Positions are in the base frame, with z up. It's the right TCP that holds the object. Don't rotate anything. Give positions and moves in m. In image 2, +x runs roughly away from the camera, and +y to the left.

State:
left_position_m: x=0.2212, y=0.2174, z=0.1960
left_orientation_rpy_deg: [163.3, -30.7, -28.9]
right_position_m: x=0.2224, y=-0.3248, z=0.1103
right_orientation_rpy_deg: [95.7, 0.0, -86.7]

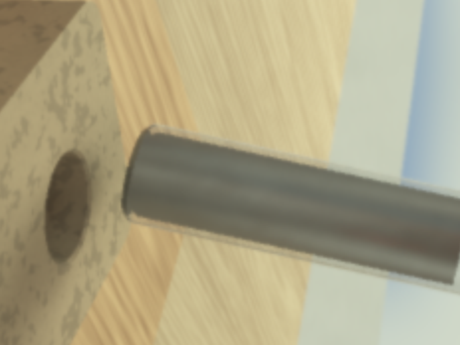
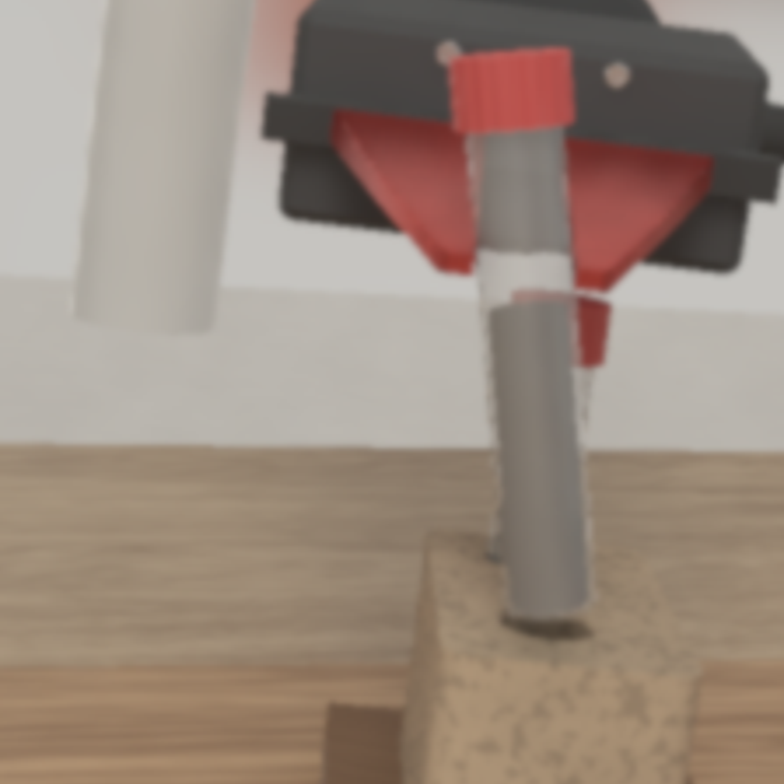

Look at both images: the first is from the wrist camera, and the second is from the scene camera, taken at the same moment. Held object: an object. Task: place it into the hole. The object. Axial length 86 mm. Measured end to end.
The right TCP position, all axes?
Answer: x=0.2224, y=-0.3248, z=0.1103
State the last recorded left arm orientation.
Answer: [163.3, -30.7, -28.9]
